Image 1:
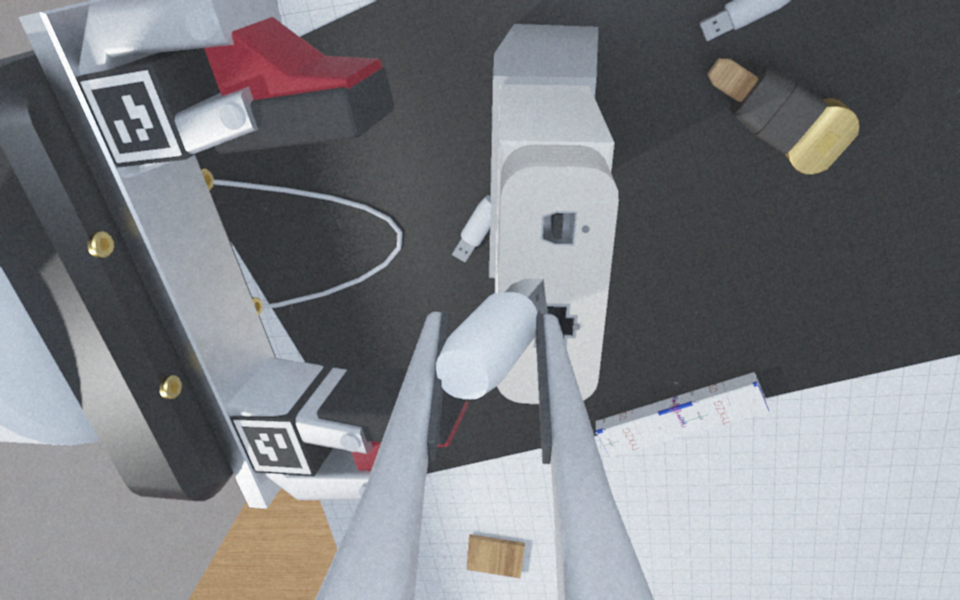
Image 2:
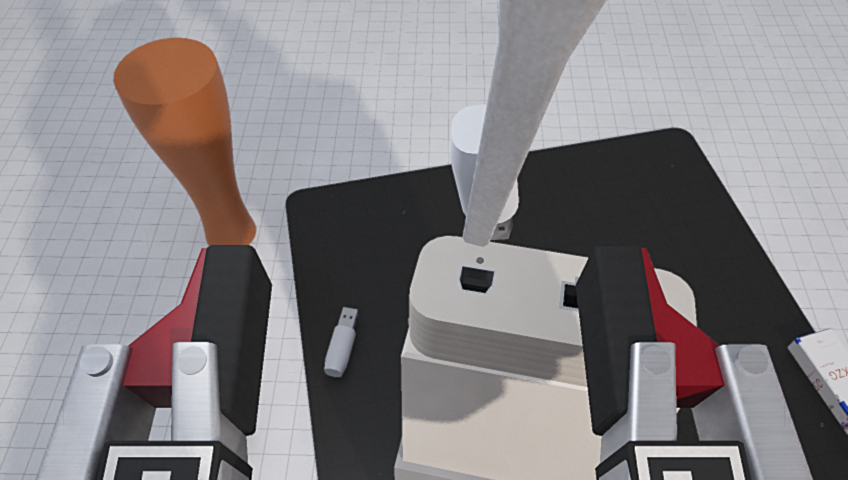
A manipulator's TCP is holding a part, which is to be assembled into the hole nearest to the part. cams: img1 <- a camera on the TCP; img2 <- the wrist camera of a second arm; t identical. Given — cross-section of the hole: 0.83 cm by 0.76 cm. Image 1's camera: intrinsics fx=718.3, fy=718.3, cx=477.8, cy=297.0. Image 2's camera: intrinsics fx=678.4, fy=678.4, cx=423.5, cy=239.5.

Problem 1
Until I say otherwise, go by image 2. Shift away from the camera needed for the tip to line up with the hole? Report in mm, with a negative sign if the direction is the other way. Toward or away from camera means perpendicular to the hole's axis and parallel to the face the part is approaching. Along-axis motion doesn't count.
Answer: +8
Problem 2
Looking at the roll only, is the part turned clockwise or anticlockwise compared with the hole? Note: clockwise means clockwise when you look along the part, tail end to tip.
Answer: Anticlockwise
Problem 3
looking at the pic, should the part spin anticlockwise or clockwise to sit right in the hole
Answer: clockwise
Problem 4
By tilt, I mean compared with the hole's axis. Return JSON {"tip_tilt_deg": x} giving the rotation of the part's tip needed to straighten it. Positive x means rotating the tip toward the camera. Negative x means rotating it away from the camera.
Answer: {"tip_tilt_deg": 20}
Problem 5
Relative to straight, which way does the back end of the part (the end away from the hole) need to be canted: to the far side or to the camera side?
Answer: Far side
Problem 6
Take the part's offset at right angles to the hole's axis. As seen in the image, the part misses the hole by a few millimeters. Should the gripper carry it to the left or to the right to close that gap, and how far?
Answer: To the left, 3 mm
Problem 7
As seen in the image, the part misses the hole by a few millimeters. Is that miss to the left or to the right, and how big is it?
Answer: To the right, 3 mm
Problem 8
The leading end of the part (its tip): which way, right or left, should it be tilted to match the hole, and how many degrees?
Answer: Left, 7°
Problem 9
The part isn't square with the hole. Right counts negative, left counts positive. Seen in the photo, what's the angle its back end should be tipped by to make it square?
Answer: -7°
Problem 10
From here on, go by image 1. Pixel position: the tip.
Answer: (529, 295)
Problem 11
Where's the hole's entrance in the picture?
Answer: (558, 228)
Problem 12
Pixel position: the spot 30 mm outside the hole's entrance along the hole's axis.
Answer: (568, 287)
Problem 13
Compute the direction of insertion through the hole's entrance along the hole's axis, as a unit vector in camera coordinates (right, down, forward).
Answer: [0.03, -0.49, 0.87]
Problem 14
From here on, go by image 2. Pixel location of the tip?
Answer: (494, 224)
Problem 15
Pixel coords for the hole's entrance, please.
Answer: (476, 280)
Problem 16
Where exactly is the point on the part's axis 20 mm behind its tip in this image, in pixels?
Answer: (486, 179)
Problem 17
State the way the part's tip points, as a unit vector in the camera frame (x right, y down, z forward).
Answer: [0.16, 0.41, 0.90]
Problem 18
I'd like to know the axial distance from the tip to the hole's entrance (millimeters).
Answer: 29
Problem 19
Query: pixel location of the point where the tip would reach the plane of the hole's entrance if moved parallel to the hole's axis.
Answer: (483, 306)
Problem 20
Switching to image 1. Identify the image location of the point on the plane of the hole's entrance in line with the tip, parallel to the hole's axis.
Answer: (525, 239)
